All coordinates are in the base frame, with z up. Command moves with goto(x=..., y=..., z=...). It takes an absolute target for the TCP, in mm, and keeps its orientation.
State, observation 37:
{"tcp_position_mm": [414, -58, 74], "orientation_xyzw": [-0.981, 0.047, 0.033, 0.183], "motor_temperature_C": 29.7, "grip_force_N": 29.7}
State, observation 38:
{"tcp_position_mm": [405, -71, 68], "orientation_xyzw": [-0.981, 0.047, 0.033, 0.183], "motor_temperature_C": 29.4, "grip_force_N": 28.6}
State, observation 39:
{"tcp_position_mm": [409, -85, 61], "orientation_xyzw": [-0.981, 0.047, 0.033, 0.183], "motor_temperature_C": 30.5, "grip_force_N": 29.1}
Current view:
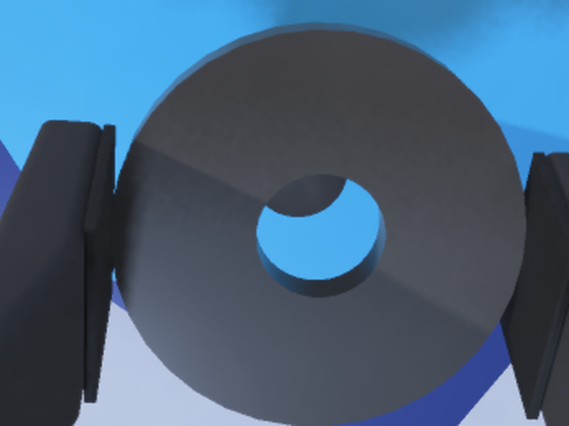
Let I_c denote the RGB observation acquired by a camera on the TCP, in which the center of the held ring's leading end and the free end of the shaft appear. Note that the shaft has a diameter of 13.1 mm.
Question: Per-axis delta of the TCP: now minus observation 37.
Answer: [-5, -27, -13]
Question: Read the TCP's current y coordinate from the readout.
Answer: -85 mm
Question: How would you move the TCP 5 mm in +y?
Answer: goto(x=409, y=-80, z=61)
